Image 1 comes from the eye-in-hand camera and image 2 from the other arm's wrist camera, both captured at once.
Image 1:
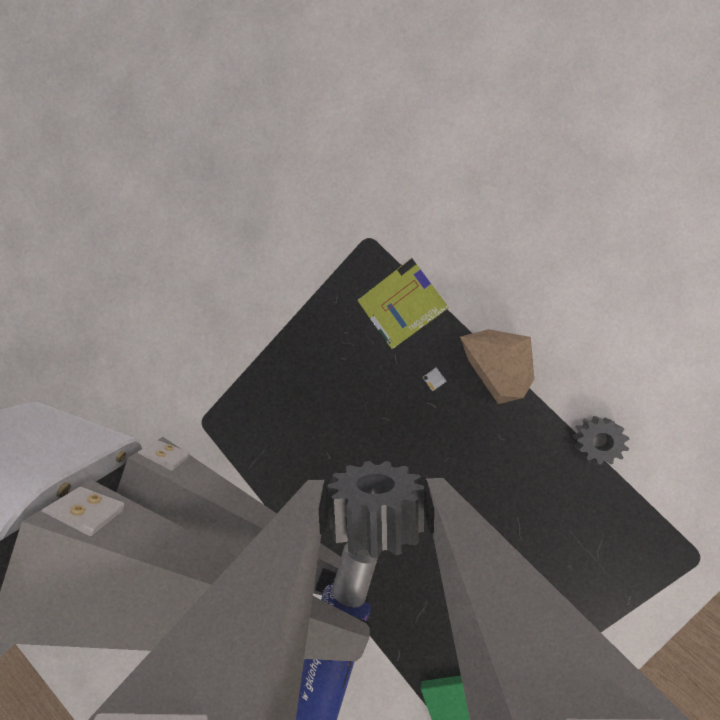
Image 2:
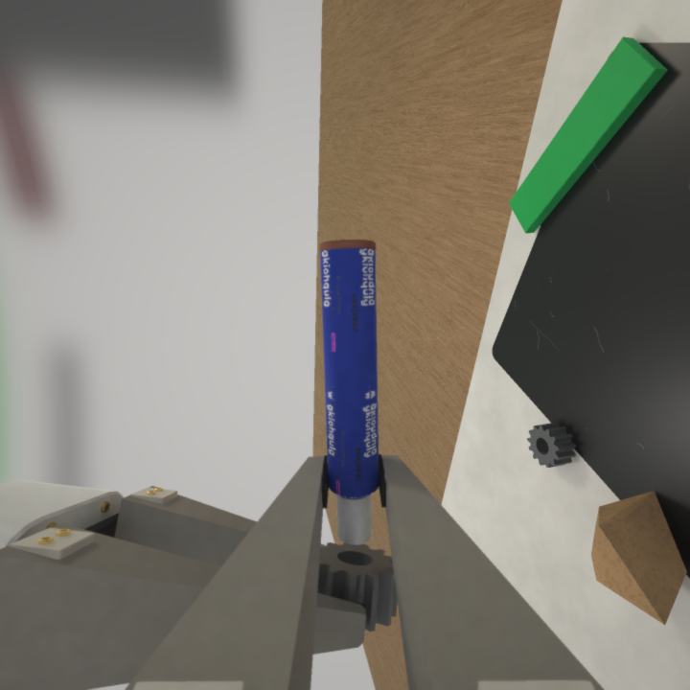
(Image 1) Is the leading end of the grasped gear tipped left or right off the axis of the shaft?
Right
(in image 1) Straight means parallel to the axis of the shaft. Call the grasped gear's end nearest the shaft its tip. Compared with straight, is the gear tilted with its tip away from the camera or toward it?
It's tilted with its tip away from the camera.
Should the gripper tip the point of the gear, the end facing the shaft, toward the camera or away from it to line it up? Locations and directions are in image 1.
Toward the camera
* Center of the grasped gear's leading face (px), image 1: x=376, y=525
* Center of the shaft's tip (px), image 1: x=362, y=547
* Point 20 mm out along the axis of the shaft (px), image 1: x=376, y=500
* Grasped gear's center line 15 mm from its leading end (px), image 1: x=375, y=490
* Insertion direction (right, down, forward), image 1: [-0.27, 0.96, 0.10]
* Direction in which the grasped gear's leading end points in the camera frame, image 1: [0.04, 0.97, 0.22]
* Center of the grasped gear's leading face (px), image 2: x=355, y=557
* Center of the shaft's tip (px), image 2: x=355, y=538
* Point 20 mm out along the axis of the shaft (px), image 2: x=356, y=583
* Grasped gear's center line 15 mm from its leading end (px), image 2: x=351, y=597
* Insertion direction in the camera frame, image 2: [-0.03, -0.99, -0.14]
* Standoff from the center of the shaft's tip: 10.7 mm
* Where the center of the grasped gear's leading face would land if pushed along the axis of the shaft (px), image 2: x=354, y=533
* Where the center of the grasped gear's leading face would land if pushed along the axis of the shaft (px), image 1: x=369, y=549
